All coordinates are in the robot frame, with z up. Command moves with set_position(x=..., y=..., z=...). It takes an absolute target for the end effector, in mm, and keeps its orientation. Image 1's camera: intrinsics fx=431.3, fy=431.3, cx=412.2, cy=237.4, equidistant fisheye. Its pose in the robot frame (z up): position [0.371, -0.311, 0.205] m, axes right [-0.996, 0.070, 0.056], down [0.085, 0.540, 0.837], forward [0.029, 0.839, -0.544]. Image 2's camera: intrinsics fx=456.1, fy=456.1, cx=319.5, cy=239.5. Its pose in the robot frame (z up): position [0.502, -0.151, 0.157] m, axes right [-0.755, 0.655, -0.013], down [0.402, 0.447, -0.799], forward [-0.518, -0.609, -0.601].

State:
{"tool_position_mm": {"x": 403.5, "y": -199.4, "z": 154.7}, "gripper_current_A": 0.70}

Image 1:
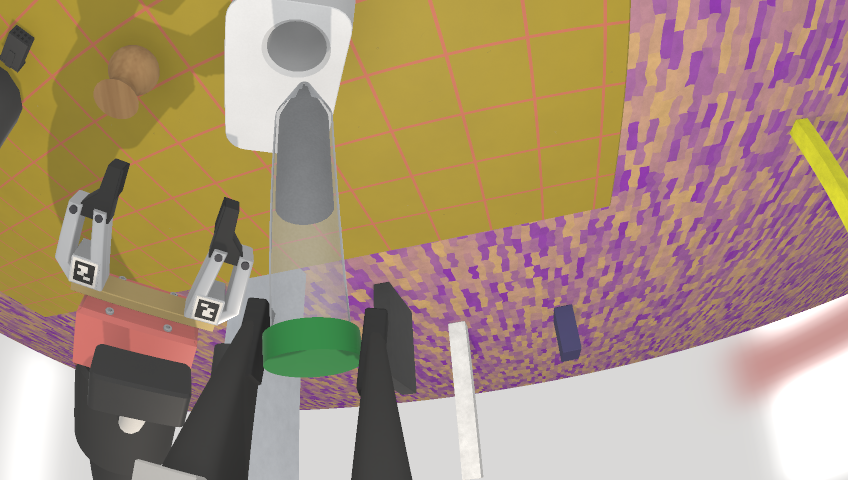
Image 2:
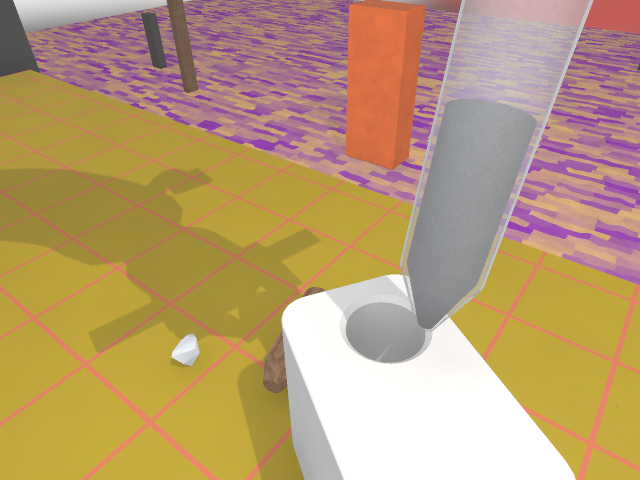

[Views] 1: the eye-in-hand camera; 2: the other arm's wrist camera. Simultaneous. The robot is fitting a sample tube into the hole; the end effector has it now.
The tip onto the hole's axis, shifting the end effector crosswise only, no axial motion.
set_position(x=405.4, y=-212.9, z=154.7)

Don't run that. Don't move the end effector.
set_position(x=403.5, y=-199.4, z=154.7)
